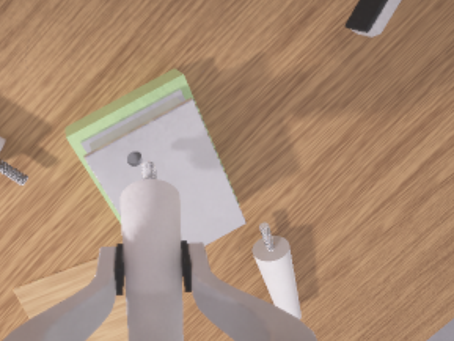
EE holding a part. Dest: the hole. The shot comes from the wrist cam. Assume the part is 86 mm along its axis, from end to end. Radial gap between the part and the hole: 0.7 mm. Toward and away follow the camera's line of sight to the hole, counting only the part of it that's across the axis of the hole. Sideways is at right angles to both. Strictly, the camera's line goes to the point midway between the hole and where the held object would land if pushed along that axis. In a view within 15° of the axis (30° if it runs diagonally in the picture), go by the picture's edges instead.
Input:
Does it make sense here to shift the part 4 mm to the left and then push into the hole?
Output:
No. Swing the part's back end 18° to the right and 14° nearer to the camera, pivoting on its leading end. Then make that move, and push it straight in.

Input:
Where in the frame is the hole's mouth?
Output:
(134, 158)

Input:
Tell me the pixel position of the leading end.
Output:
(148, 166)

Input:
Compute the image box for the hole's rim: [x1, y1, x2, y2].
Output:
[126, 151, 142, 166]

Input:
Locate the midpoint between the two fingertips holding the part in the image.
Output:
(152, 254)

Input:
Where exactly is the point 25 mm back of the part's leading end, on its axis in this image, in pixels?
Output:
(150, 211)

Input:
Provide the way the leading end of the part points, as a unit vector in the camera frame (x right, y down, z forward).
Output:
[-0.04, -0.71, 0.70]

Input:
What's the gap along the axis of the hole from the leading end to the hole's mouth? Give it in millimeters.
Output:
13 mm

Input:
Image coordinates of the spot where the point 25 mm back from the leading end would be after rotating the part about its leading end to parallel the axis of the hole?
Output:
(163, 192)

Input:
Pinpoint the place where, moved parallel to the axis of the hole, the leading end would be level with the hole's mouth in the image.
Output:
(142, 155)

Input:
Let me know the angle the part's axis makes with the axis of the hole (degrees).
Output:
23
